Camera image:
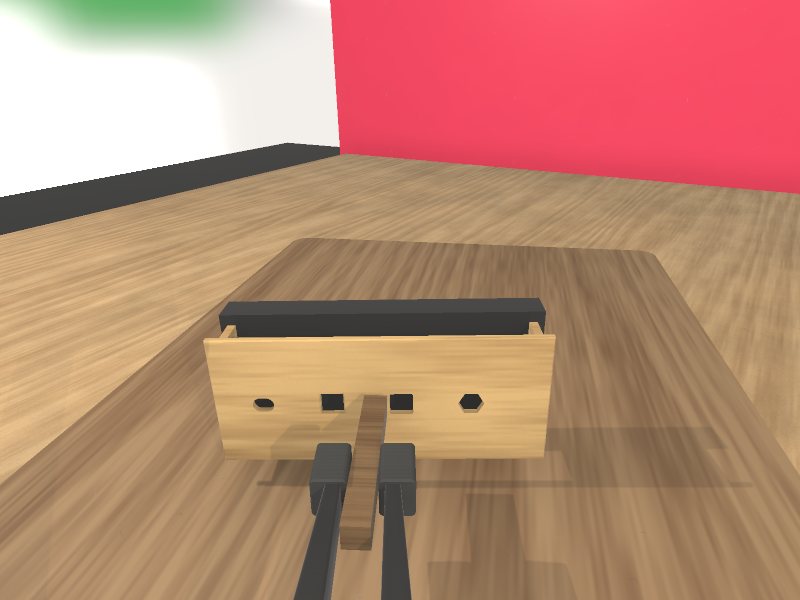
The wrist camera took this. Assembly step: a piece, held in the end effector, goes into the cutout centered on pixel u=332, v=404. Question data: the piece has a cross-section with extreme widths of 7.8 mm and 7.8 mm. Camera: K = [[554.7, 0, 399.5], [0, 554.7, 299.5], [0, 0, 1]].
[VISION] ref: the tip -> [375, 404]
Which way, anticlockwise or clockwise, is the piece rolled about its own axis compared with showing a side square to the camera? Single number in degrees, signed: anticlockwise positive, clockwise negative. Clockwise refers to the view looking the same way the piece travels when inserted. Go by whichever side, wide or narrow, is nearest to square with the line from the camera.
8
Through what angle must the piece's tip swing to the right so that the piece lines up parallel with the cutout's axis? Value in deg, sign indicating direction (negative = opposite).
-1
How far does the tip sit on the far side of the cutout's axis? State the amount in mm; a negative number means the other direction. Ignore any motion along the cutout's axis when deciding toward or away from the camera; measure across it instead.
-5.3
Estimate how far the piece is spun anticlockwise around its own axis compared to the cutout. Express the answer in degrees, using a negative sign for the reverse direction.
-1
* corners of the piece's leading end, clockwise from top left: [364, 394], [387, 395], [387, 414], [364, 413]
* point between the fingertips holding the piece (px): [366, 459]
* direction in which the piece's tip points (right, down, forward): [0.05, -0.40, 0.91]
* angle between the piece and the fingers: 3°
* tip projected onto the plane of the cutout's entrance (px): [376, 398]
